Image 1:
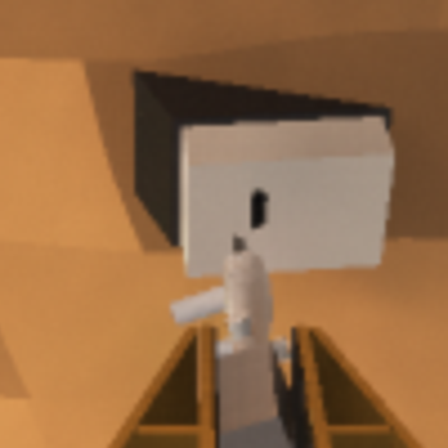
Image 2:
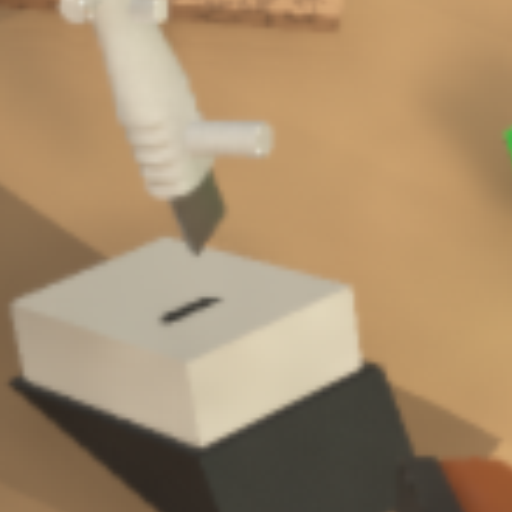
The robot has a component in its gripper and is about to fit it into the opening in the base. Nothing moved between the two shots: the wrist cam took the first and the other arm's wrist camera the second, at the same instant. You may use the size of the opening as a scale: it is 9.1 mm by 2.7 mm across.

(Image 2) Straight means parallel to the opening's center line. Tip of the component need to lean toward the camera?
Yes
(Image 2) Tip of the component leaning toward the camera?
No
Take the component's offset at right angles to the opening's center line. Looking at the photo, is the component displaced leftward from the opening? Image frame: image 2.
No
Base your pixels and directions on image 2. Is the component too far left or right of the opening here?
right
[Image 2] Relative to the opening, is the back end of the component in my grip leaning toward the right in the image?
No
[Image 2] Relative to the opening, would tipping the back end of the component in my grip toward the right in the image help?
Yes
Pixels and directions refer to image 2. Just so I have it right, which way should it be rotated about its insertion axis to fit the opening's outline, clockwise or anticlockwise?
Clockwise
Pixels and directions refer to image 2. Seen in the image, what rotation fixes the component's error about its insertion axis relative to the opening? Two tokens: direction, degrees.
clockwise 19.4
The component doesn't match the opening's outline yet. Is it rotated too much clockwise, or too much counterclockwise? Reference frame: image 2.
It's rotated too much counterclockwise.
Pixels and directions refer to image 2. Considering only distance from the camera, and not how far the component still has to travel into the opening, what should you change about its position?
Move it farther from the camera
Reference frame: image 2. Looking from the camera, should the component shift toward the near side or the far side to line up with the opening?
Far side
